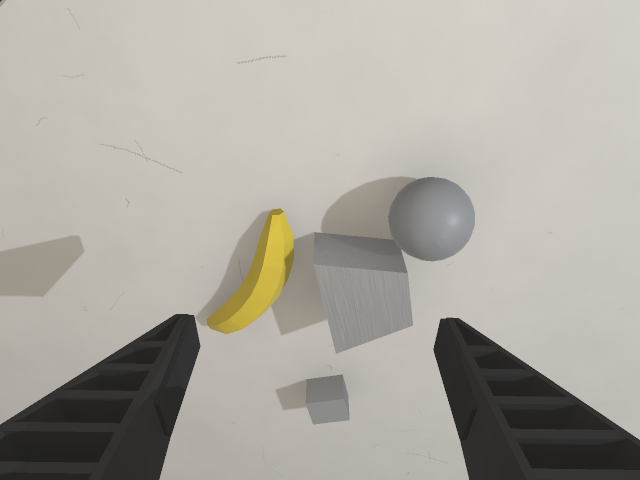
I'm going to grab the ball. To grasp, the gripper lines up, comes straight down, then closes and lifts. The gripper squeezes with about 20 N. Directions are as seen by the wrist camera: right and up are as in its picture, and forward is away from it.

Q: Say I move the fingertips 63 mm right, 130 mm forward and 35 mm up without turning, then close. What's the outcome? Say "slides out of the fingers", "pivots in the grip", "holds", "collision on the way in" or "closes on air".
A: holds

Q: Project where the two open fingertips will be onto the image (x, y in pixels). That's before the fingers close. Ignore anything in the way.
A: (374, 220) and (482, 222)

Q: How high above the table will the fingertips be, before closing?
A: 29 mm
